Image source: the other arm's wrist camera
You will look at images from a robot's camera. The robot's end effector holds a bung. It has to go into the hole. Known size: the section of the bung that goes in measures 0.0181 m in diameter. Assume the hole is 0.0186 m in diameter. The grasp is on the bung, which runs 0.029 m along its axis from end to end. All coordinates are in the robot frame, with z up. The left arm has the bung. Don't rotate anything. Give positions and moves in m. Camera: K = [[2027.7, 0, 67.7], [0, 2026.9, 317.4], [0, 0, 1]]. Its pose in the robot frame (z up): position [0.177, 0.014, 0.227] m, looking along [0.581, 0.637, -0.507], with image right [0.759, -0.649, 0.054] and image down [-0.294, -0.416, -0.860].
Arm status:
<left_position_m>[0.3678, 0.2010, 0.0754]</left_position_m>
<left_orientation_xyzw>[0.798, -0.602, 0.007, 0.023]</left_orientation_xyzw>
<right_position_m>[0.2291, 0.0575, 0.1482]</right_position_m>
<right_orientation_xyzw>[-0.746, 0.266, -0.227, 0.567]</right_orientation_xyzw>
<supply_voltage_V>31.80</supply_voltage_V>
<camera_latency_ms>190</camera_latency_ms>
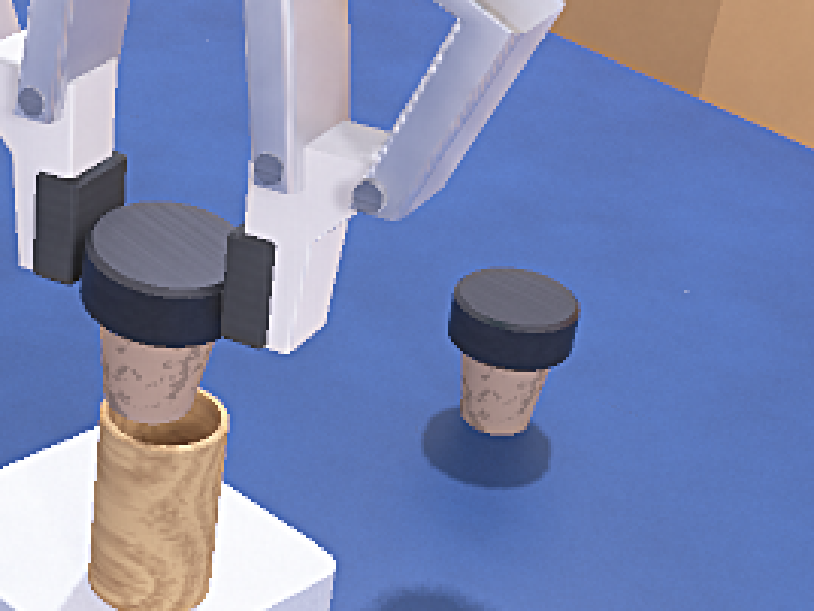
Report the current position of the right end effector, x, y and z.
[0.2291, 0.0575, 0.1482]
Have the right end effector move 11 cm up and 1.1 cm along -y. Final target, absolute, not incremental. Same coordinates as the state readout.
[0.2291, 0.0465, 0.2582]
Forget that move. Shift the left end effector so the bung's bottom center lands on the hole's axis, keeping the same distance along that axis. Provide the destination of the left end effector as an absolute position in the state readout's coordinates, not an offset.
[0.3765, 0.2056, 0.0754]
